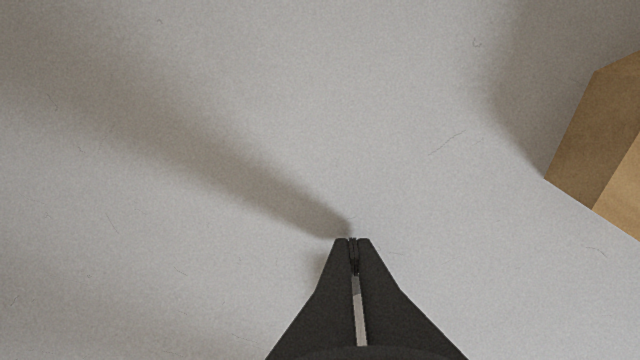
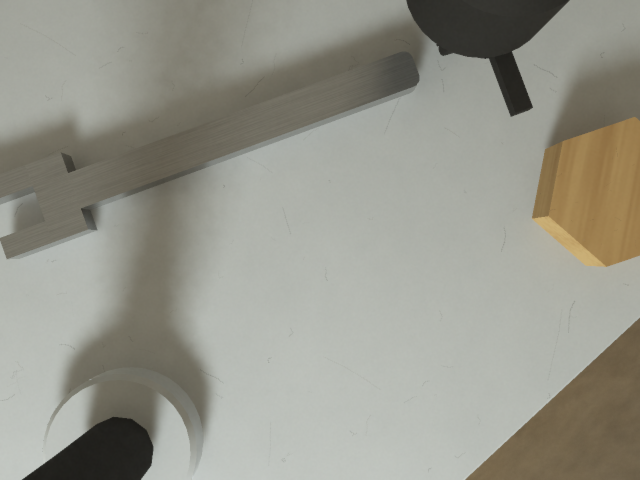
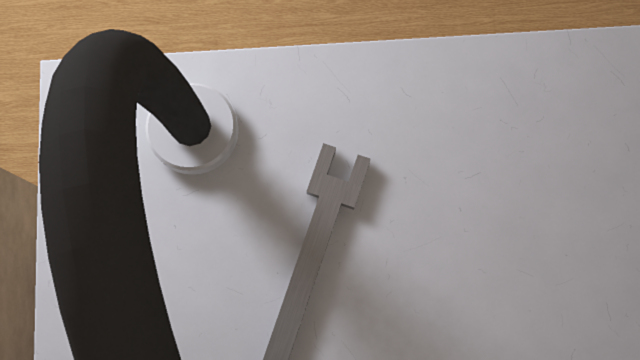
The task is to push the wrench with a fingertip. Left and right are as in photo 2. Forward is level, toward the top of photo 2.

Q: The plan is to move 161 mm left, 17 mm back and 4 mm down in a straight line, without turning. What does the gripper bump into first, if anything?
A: The wrench
